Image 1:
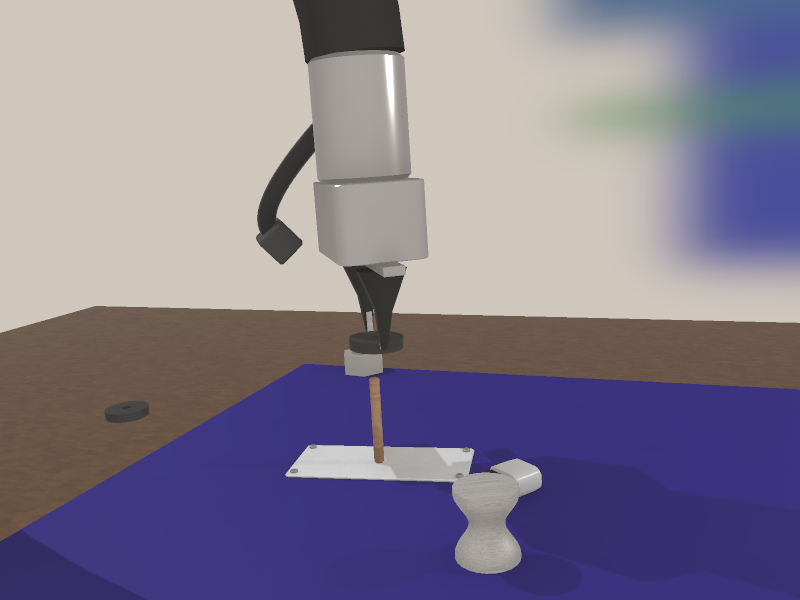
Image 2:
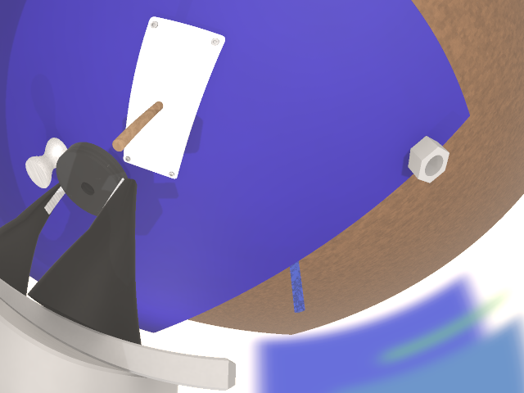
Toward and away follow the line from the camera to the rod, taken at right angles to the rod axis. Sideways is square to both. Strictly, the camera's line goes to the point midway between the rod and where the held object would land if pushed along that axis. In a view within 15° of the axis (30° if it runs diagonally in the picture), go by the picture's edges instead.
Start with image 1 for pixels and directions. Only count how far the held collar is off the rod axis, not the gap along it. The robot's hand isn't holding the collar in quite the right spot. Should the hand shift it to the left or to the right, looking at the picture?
It should shift it to the left.

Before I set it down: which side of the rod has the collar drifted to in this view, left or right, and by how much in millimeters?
Right, 3.0 millimeters

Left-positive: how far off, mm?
-3.0 mm
